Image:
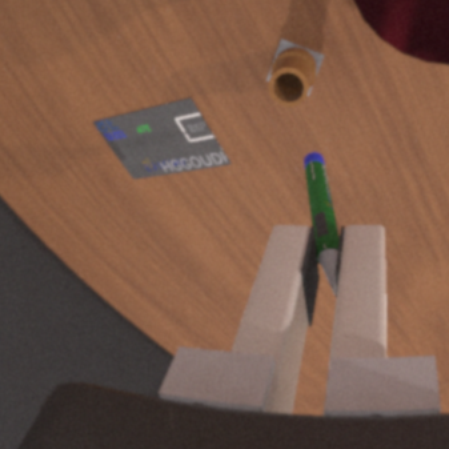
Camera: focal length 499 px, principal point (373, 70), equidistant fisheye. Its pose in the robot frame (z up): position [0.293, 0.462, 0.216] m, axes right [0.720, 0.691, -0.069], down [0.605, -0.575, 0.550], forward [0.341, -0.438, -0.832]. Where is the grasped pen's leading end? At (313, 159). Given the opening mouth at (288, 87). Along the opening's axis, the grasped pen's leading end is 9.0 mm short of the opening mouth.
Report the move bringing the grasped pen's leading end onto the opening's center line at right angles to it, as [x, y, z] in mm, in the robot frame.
[-29.1, 14.0, -8.8]
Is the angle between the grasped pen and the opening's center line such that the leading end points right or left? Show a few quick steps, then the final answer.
Leading end at (313, 159)
50 mm back along its center line: (324, 225)
If it were straight, that would be at (307, 217)
The difference has a component of 18.4 px right
At about 2.74 px/mm, that's 18.4 / 2.74 = 6.7 mm
Its back end leans asin(6.7 / 50) = 8° that way, so its leading end points left
So: left
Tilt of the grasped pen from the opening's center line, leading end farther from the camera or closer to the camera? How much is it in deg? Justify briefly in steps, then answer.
Leading end at (313, 159)
50 mm back along its center line: (324, 225)
If it were straight, that would be at (307, 217)
The difference has a component of 6.0 px farther from the camera
At about 2.3 px/mm, that's 6.0 / 2.3 = 2.6 mm
Its back end leans asin(2.6 / 50) = 3° that way, so its leading end points closer to the camera
So: closer, 3°
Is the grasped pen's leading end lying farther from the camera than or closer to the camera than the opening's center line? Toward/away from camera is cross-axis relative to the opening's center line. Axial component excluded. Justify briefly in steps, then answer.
Leading end at (313, 159), opening at (288, 87)
Gap along the axis ≈ 9.0 mm
Pushed straight in, it lands at (314, 151)
Its miss has a component of 57.8 px farther from the camera
Scale that way ≈ 2.03 px/mm
Offset = 57.8 / 2.03 = 28.5 mm
So: farther
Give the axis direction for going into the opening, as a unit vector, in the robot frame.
[0.13, -0.32, -0.94]
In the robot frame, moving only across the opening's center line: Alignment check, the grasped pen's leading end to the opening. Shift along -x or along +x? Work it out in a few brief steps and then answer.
Move right ≈ -17.6 mm, along [0.86, 0.50, -0.05]
Move farther from the camera ≈ -28.5 mm, along [0.49, -0.80, 0.34]
x: -17.6 × 0.86 + -28.5 × 0.49 = -29.1 mm
So: -x
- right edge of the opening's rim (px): (303, 90)
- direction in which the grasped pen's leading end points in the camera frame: [-0.18, -0.33, 0.93]
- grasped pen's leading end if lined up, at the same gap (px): (286, 93)
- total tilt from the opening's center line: 8°
